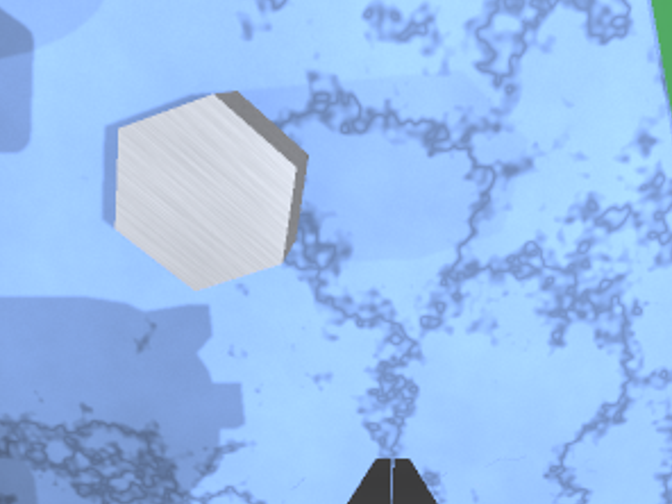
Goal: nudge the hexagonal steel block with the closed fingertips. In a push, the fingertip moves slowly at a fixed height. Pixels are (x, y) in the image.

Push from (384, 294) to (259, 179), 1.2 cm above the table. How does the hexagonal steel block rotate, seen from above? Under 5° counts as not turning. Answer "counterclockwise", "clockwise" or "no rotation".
counterclockwise
